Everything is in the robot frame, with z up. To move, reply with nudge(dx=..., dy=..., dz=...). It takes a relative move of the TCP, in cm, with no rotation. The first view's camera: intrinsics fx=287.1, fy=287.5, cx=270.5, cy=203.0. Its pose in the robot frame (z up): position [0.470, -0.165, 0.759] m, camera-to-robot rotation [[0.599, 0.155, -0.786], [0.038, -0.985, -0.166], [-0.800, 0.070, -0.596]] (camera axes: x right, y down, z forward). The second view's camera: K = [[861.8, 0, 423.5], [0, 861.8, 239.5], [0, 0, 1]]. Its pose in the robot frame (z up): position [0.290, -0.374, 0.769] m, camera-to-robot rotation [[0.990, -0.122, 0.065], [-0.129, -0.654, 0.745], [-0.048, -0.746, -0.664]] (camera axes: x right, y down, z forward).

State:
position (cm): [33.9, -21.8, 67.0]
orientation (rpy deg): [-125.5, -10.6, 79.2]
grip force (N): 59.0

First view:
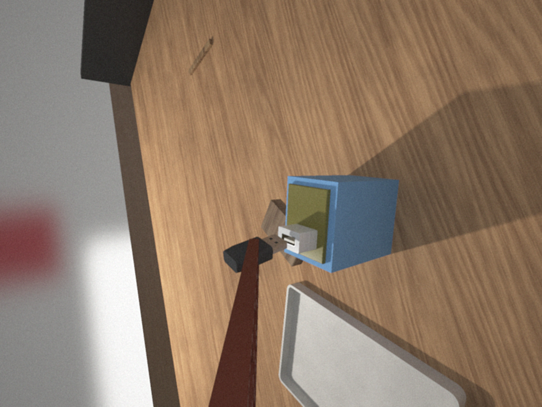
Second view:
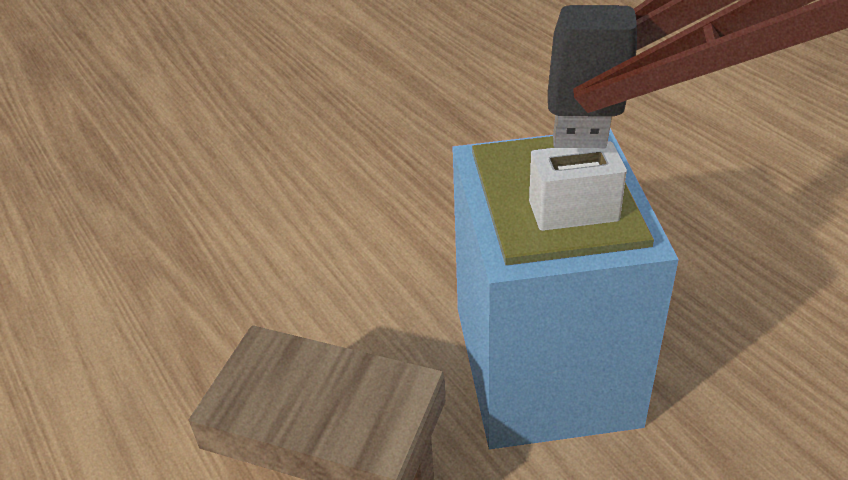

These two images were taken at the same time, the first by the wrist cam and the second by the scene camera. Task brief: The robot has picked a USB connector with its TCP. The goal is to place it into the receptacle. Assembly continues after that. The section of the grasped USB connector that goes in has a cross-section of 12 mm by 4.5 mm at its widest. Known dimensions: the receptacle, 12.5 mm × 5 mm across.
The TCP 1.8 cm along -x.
nudge(dx=-1.8, dy=0.0, dz=0.0)

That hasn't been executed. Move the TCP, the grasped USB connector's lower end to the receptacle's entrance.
nudge(dx=0.0, dy=0.0, dz=-0.5)
